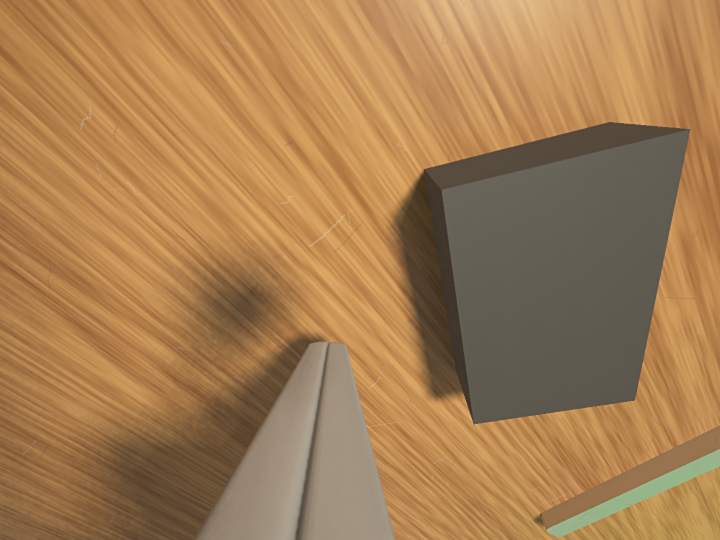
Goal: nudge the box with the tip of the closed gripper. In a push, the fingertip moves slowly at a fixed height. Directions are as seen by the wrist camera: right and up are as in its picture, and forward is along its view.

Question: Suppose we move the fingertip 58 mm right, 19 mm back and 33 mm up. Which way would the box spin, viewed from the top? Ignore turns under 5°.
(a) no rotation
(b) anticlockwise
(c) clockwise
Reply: c

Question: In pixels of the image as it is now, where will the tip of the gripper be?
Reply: (527, 243)

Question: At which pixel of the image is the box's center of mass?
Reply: (534, 289)
